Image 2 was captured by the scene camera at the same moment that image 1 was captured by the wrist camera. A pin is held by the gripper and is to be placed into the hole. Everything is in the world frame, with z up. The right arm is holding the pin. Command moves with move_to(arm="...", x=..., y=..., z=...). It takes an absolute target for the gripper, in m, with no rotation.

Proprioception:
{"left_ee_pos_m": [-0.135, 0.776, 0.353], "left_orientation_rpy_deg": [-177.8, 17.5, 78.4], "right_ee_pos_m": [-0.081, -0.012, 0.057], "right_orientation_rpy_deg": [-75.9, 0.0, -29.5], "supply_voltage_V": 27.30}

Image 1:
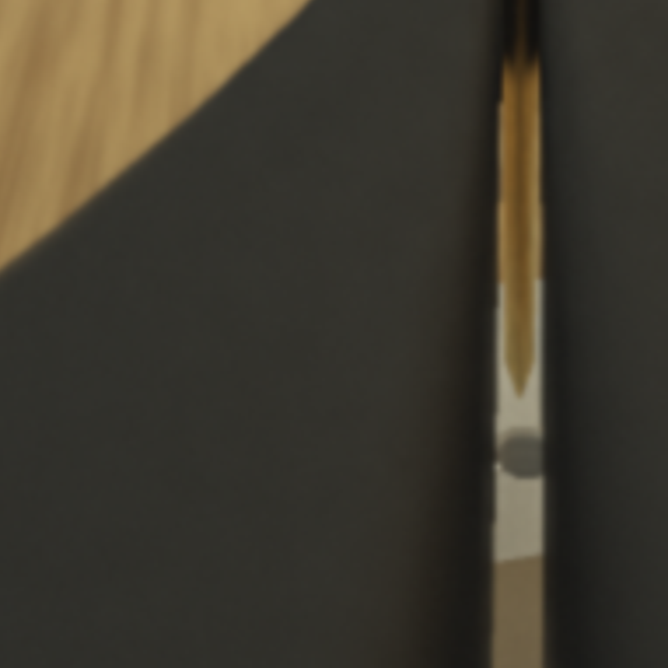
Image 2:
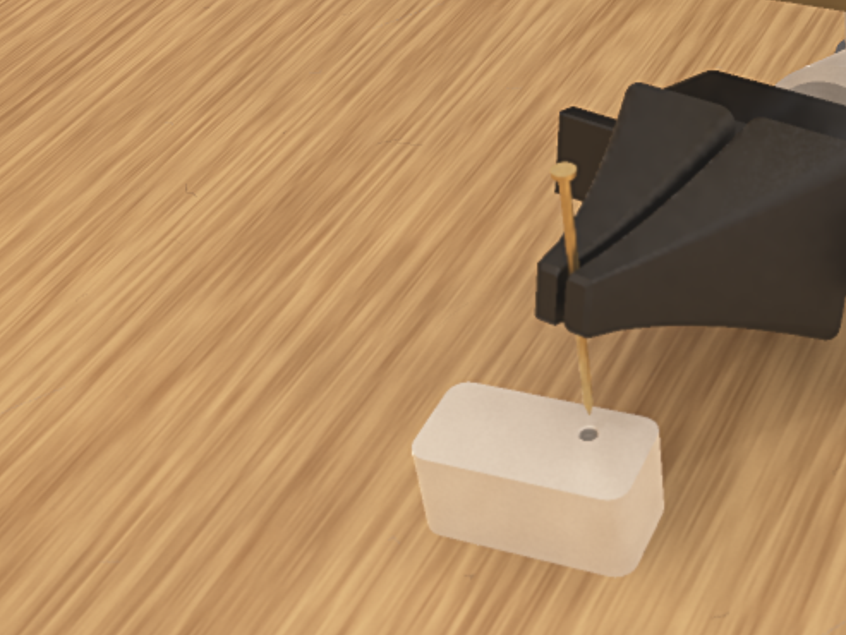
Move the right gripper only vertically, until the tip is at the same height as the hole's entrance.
move_to(arm="right", x=-0.081, y=-0.012, z=0.052)

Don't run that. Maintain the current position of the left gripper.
move_to(arm="left", x=-0.135, y=0.776, z=0.353)
